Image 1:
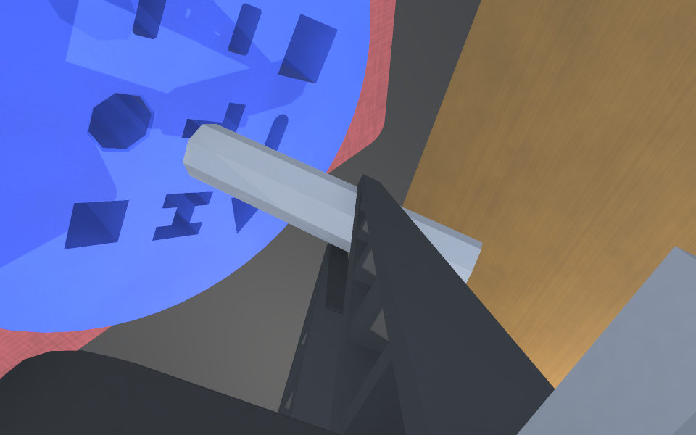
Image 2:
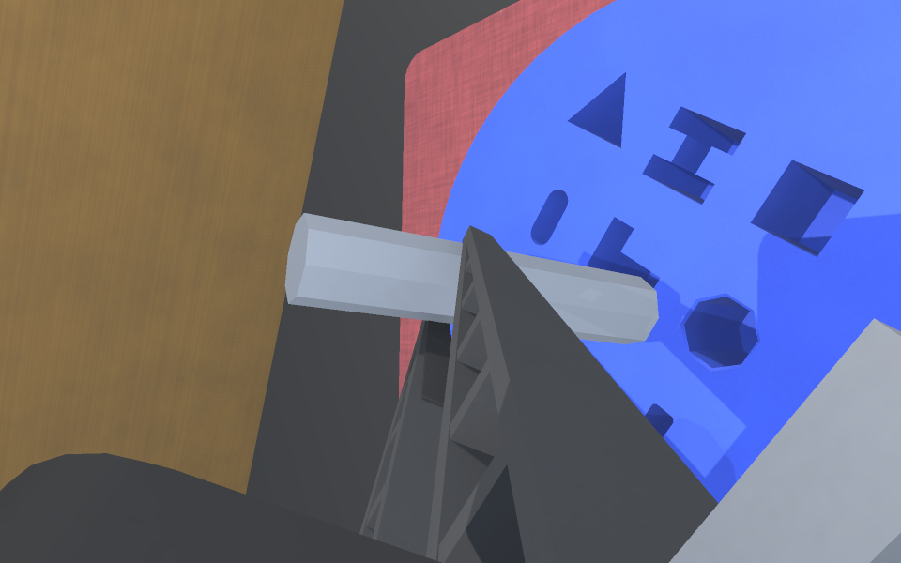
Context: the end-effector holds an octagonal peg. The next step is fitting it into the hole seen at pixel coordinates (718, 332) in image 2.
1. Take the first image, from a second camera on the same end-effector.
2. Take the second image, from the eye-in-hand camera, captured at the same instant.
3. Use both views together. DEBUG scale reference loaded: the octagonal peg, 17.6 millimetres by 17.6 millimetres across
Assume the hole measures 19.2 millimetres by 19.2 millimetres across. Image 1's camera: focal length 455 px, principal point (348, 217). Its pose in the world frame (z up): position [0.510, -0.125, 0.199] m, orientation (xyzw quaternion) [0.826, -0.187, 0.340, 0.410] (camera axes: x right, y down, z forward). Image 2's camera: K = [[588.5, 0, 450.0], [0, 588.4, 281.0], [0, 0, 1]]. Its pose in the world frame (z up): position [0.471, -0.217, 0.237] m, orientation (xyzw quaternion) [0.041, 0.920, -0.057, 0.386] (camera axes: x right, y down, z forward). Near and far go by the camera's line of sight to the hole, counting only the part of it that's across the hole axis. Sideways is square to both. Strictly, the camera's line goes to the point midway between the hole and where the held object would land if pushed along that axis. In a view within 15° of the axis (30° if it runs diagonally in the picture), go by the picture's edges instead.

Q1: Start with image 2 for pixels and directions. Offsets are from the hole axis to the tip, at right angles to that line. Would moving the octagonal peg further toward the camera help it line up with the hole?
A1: Yes
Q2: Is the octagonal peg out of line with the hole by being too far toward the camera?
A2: No
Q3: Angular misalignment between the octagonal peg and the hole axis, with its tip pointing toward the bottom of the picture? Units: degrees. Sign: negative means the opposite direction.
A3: 4
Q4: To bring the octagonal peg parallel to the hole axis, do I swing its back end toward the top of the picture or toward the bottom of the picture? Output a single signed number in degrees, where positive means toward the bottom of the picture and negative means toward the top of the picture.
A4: 4
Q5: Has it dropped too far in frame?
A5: No
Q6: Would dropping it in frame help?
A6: Yes
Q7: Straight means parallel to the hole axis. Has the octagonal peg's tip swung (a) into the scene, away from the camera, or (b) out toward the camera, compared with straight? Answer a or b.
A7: b
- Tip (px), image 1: (202, 149)
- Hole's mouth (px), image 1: (122, 123)
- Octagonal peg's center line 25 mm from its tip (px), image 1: (268, 179)
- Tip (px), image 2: (633, 310)
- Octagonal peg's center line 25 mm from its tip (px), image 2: (559, 299)
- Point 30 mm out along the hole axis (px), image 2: (670, 330)
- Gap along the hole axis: 0.023 m
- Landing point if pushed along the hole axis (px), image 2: (671, 313)
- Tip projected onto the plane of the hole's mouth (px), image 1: (164, 117)
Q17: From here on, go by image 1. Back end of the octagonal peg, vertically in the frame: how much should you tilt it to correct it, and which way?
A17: 14°, down
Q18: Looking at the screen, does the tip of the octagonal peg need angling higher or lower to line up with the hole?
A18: Higher
